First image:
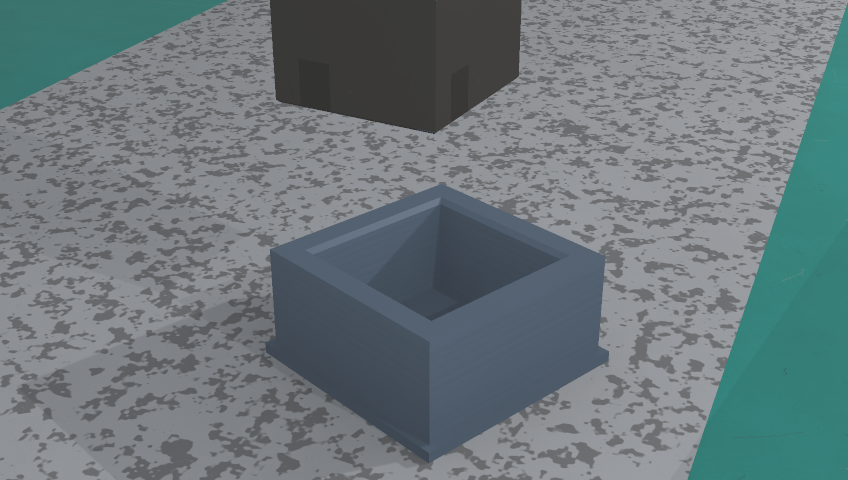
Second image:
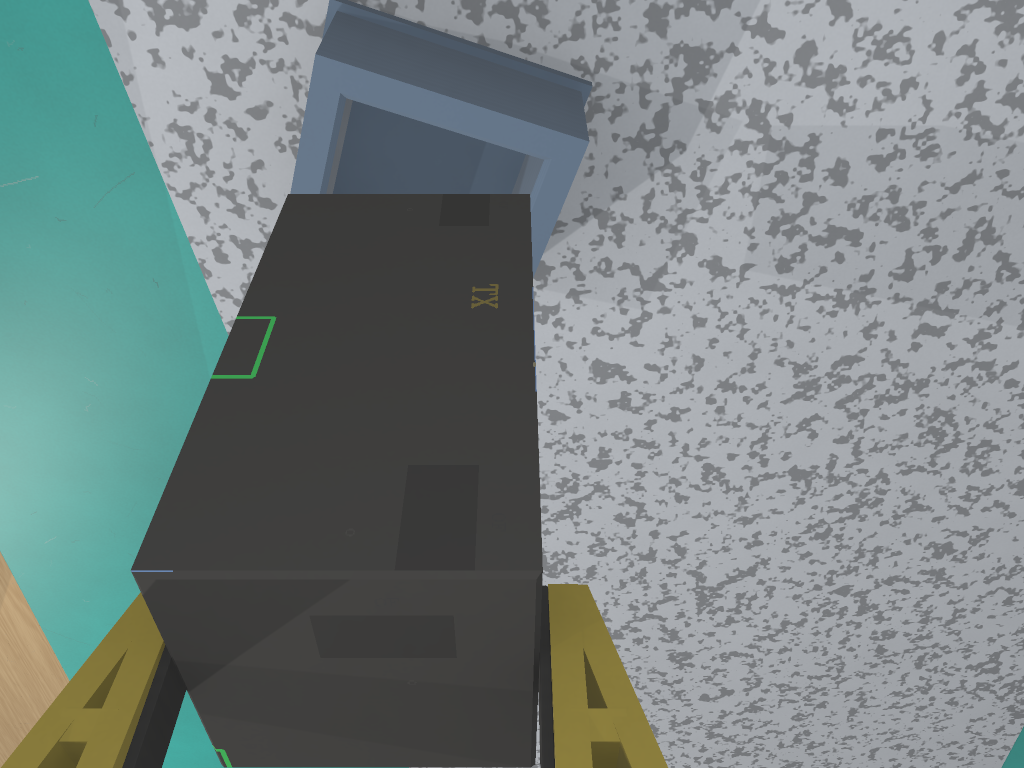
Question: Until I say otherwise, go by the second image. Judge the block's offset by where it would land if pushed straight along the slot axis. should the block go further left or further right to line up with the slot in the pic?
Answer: further left
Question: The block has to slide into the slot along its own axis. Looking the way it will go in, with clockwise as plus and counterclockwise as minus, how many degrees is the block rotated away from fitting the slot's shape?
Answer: -18°
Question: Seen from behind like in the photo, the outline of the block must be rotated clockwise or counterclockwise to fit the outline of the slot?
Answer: clockwise
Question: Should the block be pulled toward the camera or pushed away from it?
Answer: pushed
